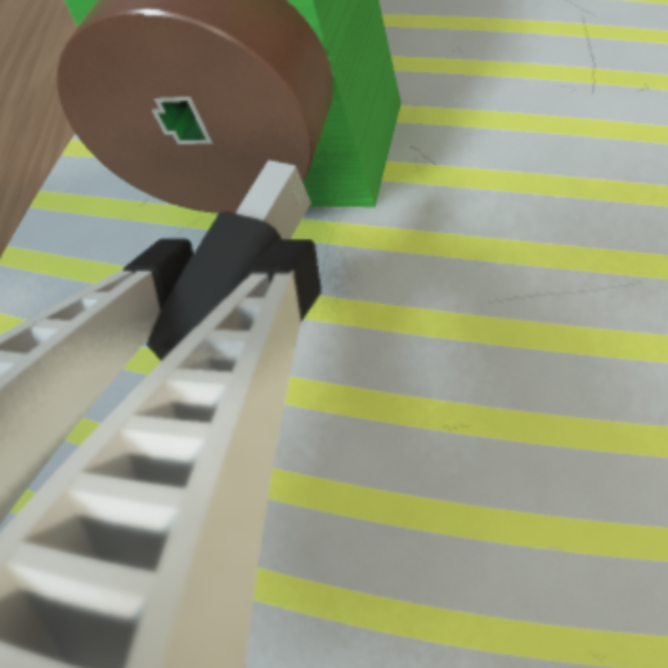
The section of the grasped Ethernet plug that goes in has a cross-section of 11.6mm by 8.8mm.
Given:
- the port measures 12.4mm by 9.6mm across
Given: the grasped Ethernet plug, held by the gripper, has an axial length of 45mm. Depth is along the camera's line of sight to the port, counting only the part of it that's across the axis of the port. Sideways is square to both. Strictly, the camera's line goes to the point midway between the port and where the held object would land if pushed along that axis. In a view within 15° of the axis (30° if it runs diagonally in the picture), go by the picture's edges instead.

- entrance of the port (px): (183, 121)
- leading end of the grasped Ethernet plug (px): (290, 181)
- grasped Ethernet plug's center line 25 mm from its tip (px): (233, 280)
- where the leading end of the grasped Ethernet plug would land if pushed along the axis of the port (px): (306, 134)
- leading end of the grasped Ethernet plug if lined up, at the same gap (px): (162, 165)
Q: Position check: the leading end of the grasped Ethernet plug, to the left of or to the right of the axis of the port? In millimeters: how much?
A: right, 27 mm
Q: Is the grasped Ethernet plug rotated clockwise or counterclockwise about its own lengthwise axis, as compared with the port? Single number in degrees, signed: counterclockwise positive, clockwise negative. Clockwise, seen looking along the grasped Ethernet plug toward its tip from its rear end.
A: 0
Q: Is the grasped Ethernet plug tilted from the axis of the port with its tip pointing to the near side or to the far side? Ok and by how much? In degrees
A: near side, 8°
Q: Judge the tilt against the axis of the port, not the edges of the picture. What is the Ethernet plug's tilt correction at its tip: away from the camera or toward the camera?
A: The tip needs 8° away from the camera.
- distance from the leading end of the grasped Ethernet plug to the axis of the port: 30 mm
